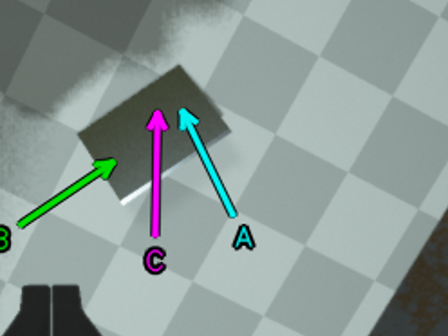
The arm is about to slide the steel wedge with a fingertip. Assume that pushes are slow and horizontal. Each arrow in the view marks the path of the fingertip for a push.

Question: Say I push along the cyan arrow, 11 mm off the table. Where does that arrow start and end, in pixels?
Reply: From (233, 214) to (182, 111)

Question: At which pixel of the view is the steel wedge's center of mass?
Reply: (155, 140)

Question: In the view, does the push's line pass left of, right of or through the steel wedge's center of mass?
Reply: Right of it

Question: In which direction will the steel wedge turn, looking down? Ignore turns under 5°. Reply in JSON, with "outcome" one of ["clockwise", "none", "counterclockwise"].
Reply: {"outcome": "counterclockwise"}
